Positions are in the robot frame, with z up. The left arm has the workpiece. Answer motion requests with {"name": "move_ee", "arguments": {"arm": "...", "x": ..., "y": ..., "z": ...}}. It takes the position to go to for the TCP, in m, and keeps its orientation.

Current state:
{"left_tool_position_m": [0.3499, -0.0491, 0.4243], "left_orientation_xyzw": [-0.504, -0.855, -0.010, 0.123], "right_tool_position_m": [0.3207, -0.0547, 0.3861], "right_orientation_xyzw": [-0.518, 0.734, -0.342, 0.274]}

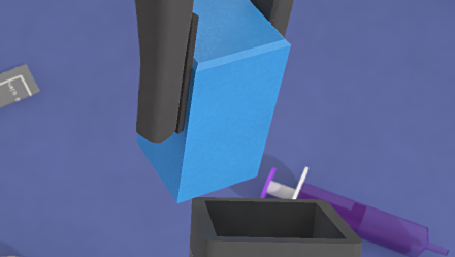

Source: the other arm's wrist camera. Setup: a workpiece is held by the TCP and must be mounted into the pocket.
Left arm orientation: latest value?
[-0.504, -0.855, -0.010, 0.123]
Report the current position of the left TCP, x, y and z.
[0.3499, -0.0491, 0.4243]
